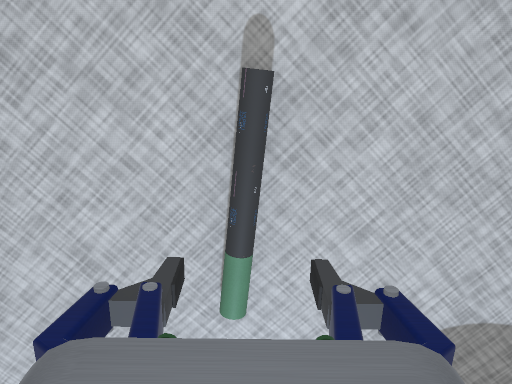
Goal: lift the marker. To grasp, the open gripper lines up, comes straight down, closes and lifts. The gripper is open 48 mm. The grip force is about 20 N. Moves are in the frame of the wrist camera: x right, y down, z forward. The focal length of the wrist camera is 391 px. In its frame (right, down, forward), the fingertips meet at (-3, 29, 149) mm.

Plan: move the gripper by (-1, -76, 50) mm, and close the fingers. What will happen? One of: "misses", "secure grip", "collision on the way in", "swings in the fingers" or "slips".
secure grip
